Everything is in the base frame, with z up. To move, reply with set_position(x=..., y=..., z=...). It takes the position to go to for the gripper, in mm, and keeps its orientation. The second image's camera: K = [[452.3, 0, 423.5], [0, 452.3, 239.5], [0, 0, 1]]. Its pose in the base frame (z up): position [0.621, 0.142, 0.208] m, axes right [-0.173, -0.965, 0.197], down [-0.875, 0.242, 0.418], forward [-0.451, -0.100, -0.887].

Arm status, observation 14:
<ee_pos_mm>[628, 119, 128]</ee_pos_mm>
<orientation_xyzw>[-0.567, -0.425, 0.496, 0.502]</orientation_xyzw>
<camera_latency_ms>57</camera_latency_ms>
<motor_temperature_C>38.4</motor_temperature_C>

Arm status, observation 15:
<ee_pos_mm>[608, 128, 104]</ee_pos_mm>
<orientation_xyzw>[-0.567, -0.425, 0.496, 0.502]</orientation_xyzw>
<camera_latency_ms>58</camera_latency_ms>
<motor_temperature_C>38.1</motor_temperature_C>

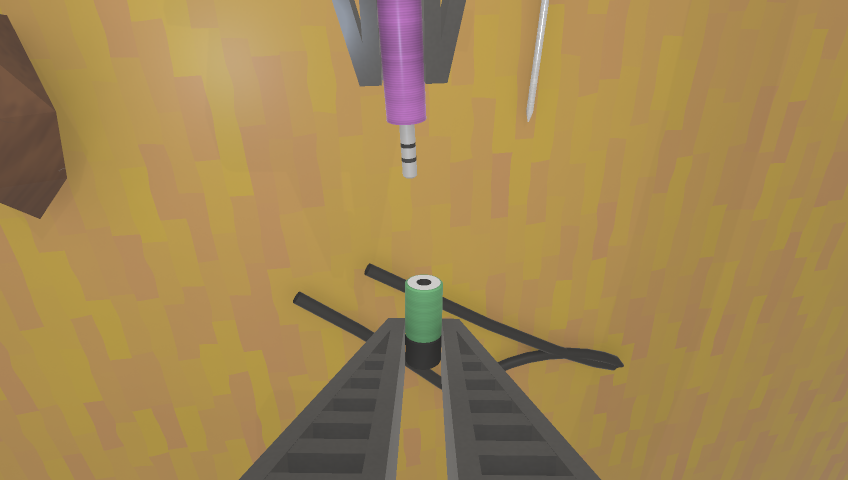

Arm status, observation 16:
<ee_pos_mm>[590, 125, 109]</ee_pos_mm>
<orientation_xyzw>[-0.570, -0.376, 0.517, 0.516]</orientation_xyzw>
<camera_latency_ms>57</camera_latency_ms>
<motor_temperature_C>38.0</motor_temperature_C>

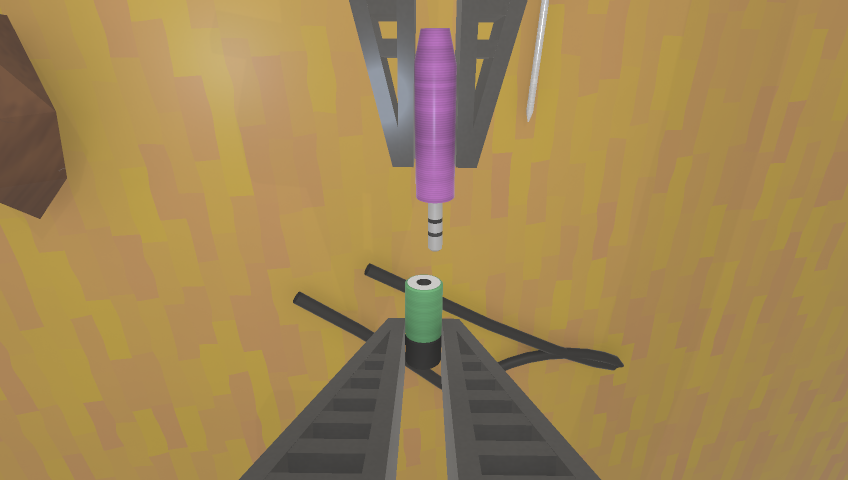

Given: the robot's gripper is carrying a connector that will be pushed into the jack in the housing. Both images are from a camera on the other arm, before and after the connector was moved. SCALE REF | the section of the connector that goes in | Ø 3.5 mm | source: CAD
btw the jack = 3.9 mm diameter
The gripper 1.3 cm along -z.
set_position(x=590, y=125, z=96)
